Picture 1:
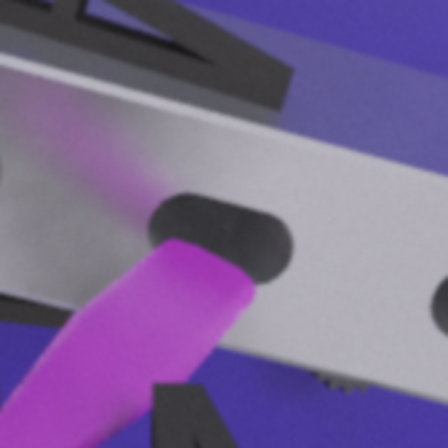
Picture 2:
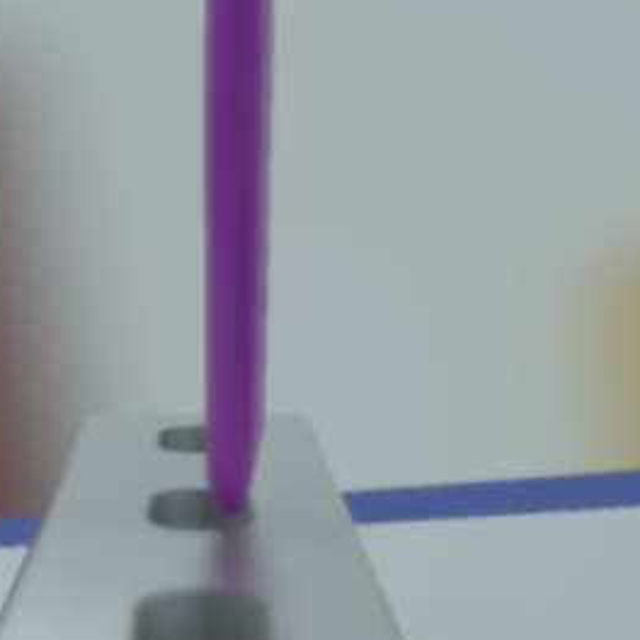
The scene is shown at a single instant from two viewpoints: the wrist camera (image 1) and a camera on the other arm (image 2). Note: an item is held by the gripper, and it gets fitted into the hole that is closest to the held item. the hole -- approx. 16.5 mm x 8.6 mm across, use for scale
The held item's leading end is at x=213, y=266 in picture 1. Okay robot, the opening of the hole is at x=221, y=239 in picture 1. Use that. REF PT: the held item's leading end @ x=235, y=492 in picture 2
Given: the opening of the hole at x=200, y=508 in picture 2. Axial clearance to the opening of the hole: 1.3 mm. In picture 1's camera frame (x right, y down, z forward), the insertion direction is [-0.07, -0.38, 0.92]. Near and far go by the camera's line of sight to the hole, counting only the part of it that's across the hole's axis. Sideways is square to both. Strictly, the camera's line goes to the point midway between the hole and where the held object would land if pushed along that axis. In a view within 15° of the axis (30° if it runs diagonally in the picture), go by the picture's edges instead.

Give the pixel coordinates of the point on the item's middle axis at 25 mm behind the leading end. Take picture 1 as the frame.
x=158, y=320
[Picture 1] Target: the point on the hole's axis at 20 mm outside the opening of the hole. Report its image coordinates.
x=244, y=300
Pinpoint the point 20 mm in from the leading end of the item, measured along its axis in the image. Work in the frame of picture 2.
x=237, y=259
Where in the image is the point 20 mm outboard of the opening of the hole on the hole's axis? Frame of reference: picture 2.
x=201, y=256
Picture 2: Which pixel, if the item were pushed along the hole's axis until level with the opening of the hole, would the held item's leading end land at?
x=234, y=508
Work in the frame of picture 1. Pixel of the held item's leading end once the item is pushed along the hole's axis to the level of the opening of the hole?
x=212, y=262
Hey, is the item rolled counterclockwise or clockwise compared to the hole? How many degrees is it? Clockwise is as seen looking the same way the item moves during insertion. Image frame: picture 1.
8 degrees clockwise
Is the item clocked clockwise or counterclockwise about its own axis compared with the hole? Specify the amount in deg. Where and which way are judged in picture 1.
8 degrees clockwise
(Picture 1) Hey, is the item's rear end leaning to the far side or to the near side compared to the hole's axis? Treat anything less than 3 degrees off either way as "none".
near side
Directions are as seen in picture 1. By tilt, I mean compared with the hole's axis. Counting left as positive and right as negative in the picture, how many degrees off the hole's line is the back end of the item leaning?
15°
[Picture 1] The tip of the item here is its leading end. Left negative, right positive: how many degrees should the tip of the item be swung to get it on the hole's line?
-15°
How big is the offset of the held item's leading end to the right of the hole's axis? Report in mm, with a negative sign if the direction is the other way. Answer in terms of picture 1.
-1.8
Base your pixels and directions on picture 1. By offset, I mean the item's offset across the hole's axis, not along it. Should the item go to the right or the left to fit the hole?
It should go to the right.
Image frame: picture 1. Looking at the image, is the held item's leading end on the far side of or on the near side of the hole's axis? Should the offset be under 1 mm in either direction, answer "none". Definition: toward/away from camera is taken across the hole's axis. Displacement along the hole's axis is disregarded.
far side
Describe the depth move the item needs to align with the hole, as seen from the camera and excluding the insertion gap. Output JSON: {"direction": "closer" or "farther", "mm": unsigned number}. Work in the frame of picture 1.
{"direction": "closer", "mm": 2.1}
